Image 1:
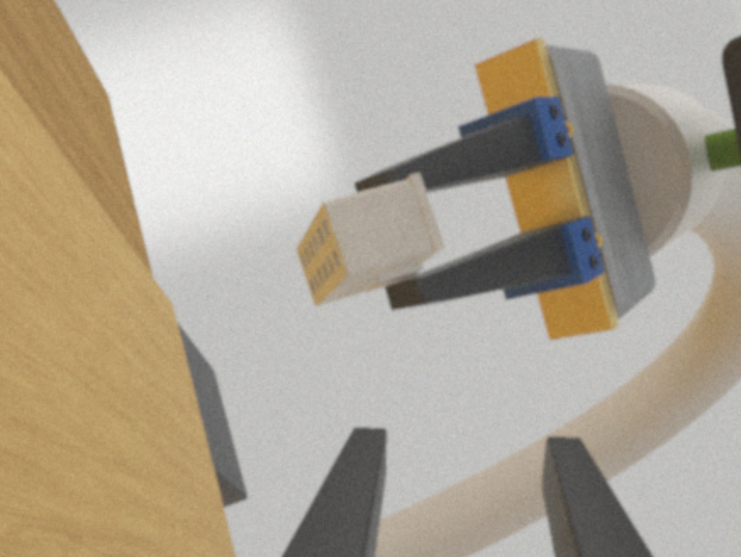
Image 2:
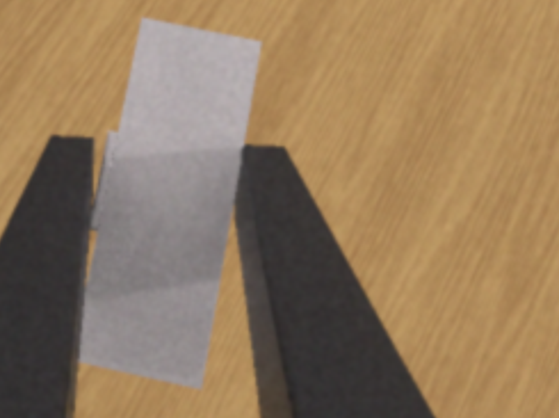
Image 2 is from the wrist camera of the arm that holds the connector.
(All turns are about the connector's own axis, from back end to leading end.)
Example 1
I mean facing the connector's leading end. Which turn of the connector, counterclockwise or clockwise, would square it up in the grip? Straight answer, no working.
Clockwise

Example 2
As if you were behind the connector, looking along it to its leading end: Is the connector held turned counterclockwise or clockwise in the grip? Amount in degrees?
Clockwise, 9 degrees

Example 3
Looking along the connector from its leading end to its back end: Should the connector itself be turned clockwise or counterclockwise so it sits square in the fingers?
Clockwise

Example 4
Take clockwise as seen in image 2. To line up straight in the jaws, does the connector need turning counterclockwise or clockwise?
Counterclockwise
